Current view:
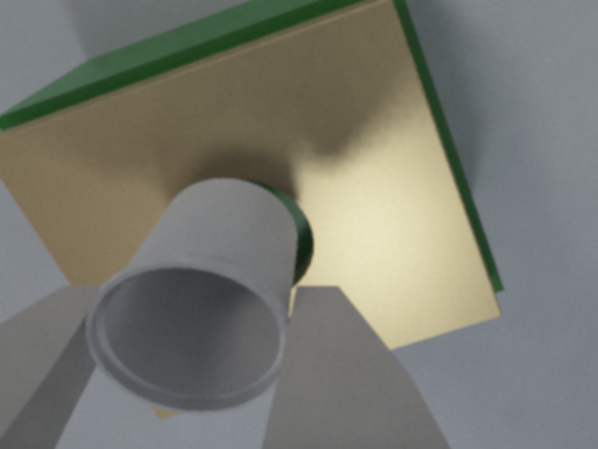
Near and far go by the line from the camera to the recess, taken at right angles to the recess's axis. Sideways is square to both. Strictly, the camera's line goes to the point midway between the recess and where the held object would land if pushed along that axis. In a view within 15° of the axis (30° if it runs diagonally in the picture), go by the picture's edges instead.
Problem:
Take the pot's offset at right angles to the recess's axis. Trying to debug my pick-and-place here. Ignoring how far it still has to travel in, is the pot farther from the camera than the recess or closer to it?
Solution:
Closer

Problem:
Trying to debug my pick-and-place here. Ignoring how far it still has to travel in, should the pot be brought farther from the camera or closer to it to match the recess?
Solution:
Farther

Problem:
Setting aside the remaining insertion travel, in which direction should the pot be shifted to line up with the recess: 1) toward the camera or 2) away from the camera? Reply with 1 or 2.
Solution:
2

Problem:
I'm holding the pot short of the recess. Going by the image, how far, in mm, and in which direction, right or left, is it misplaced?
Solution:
3.1 mm, left

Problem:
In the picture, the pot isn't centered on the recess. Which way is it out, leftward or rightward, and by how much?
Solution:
Leftward, 3.1 mm

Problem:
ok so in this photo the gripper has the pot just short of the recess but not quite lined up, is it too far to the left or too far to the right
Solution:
too far to the left

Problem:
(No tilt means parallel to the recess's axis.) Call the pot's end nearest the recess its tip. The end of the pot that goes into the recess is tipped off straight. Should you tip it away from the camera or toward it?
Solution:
away

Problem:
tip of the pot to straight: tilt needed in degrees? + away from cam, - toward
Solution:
+4°
